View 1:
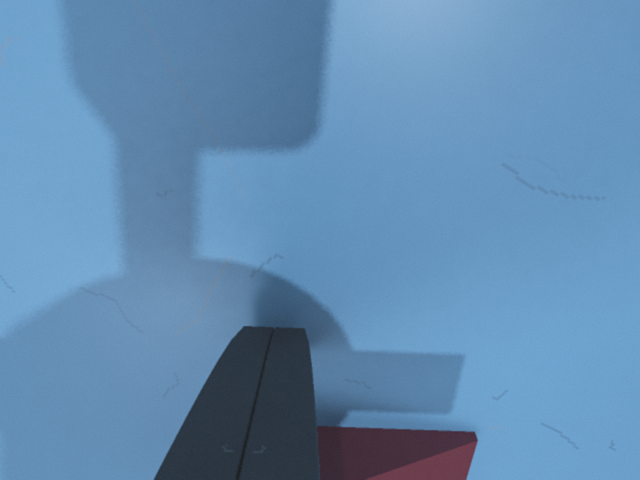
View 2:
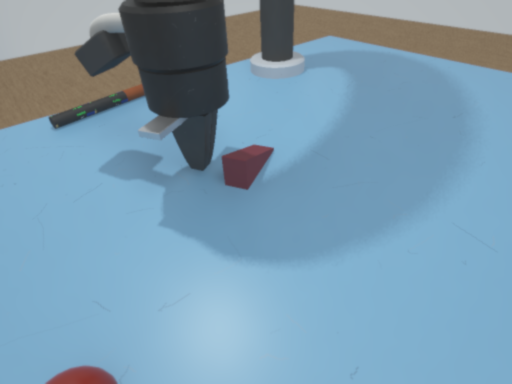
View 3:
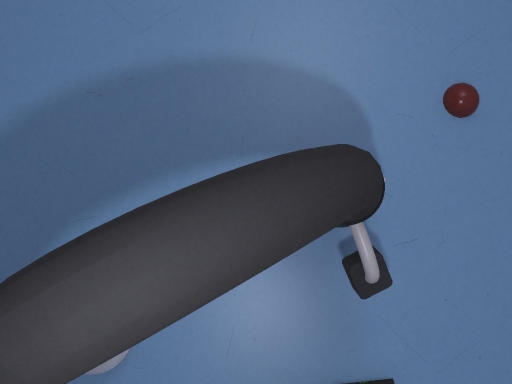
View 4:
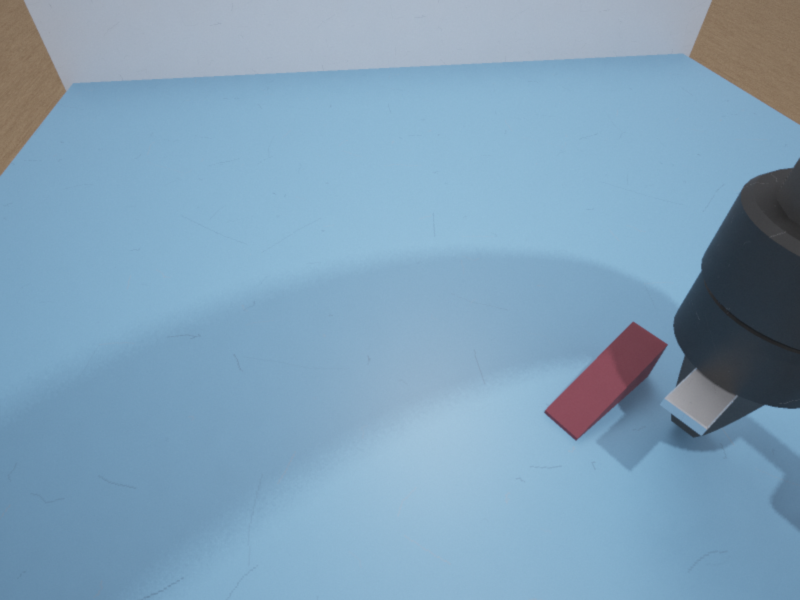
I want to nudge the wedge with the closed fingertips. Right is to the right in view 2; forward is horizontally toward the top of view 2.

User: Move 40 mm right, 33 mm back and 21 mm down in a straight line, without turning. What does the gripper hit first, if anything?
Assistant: The table
